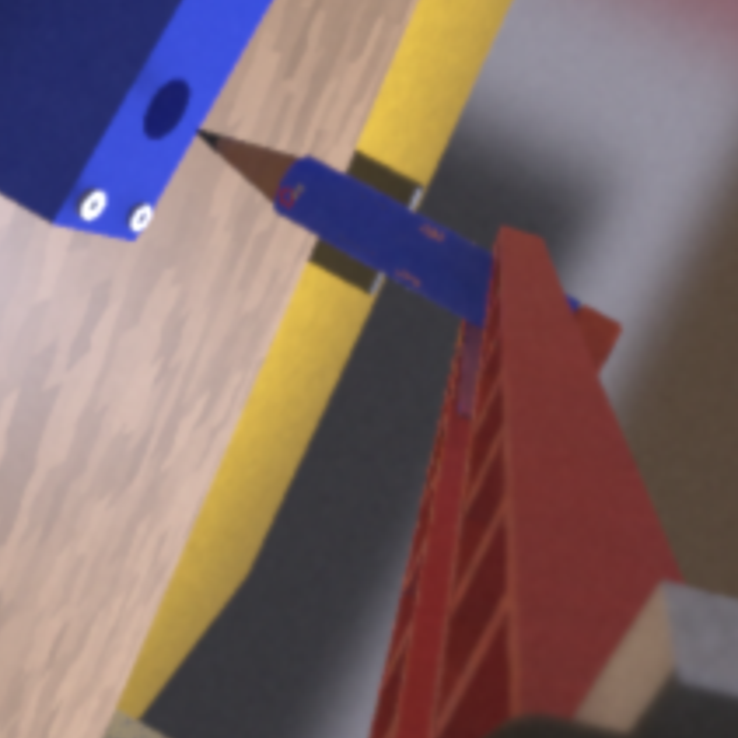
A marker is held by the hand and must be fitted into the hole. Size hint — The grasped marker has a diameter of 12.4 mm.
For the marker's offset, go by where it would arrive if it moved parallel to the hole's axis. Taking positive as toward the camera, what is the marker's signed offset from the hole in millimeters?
-1.9 mm

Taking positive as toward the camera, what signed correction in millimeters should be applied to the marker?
+1.9 mm

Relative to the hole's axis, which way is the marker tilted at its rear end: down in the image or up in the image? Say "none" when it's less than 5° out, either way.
none

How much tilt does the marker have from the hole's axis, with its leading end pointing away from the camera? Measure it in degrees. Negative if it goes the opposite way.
0
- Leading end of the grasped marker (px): x=197, y=131
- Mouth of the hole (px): x=167, y=109
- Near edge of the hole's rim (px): x=150, y=100
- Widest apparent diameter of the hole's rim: 69 px
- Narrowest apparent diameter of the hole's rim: 36 px
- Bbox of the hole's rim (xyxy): [143, 78, 190, 140]
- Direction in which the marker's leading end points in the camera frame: [-0.87, -0.46, 0.17]
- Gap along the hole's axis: 6.5 mm
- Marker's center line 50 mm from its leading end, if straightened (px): x=427, y=255
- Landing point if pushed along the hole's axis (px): x=169, y=116
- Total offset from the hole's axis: 2.1 mm
